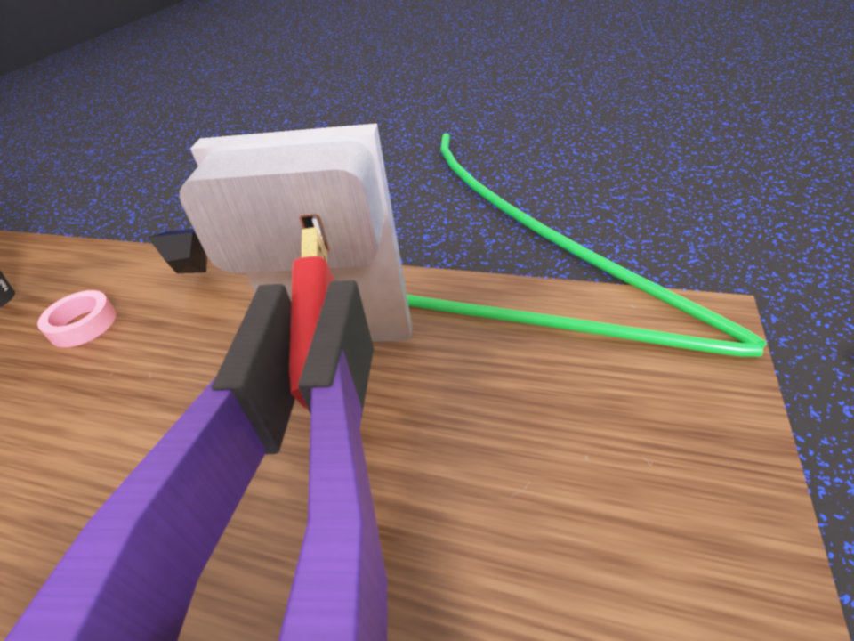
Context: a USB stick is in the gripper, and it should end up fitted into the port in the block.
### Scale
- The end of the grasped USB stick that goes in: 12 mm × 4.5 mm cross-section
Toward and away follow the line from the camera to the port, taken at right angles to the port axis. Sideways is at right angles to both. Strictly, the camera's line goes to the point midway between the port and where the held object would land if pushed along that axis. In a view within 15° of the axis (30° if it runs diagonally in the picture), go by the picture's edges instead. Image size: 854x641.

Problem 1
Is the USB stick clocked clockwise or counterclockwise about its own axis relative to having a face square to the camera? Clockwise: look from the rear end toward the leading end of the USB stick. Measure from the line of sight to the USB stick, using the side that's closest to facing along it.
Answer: Counterclockwise

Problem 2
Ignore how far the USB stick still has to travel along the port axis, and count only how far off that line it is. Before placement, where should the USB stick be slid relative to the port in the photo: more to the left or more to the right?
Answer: It should be slid more to the left.

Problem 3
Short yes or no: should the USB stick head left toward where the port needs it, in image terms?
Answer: Yes

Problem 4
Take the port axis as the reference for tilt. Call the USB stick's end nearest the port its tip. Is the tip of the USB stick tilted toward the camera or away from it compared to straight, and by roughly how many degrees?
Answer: Toward the camera, 11°

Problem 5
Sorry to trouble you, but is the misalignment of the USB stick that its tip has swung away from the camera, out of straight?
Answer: No

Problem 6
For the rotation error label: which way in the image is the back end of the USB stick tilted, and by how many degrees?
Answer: Right, 15°
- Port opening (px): (315, 234)
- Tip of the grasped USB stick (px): (315, 240)
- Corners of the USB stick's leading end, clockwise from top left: (301, 228), (316, 226), (327, 251), (313, 253)
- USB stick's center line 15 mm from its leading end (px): (314, 280)
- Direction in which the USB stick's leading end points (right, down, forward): [-0.11, -0.85, 0.51]
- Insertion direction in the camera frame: [0.05, -0.68, 0.73]
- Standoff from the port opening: 3.2 mm
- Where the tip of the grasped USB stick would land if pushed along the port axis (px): (317, 234)
